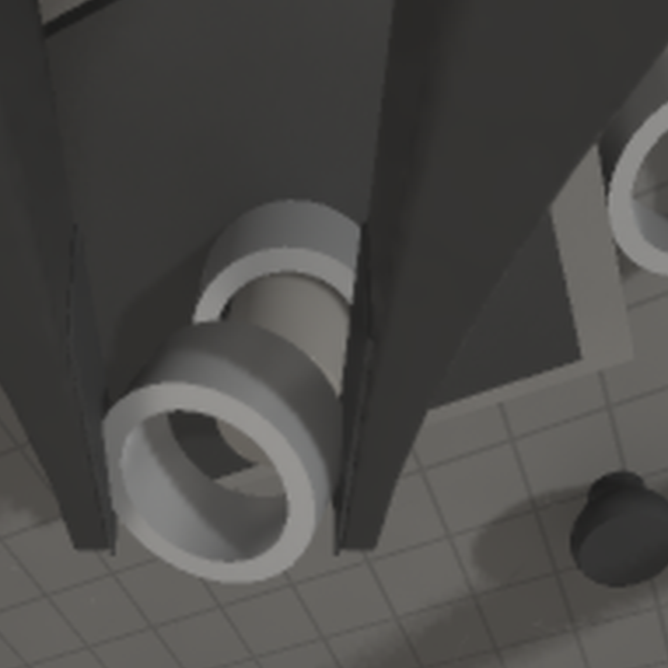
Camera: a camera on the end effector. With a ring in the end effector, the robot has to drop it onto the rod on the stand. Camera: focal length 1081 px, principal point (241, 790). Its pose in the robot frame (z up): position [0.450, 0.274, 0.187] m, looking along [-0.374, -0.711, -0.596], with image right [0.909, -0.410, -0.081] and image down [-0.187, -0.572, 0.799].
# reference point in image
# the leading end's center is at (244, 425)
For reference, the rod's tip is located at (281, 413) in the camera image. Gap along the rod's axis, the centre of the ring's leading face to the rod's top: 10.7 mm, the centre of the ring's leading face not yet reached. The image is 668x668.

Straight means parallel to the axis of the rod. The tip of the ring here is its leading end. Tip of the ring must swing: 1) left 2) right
1
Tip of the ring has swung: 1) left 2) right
2
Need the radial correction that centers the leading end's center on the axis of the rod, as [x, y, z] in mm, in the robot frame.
[1.6, -6.5, 0.0]
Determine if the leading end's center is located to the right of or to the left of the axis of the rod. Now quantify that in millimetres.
5 mm left
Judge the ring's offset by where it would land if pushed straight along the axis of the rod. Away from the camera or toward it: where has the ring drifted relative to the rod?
Toward it
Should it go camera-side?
No.
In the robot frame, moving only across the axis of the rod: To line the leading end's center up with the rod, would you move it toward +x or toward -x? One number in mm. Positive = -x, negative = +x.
-2
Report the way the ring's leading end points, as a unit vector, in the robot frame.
[0.26, -0.11, -0.96]
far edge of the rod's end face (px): (273, 467)
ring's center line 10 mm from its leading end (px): (215, 471)
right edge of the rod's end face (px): (346, 421)
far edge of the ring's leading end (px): (236, 511)
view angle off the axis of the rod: 34 degrees
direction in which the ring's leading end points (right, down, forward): [0.35, -0.75, 0.55]
